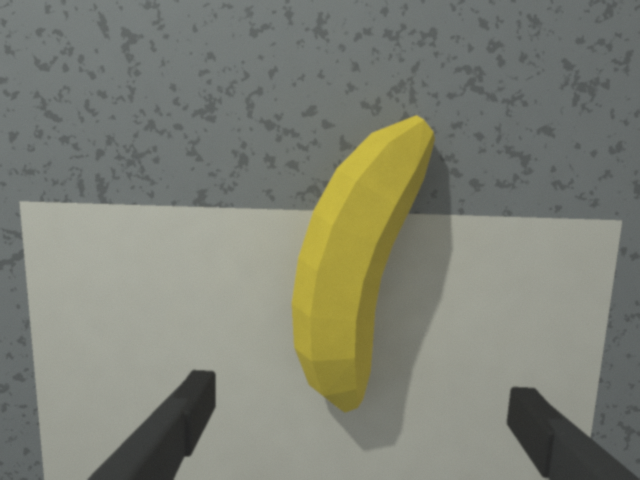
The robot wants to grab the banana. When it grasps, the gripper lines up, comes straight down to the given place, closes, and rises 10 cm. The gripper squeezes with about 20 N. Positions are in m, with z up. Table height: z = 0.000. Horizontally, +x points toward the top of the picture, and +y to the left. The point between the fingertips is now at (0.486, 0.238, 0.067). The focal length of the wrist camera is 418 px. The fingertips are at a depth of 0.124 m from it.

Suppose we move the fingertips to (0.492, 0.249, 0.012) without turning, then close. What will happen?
It's held firmly, and lifts cleanly.

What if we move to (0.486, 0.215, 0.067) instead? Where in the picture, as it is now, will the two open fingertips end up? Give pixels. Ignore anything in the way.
(293, 391) and (588, 407)

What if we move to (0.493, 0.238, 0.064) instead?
(218, 361) and (504, 375)
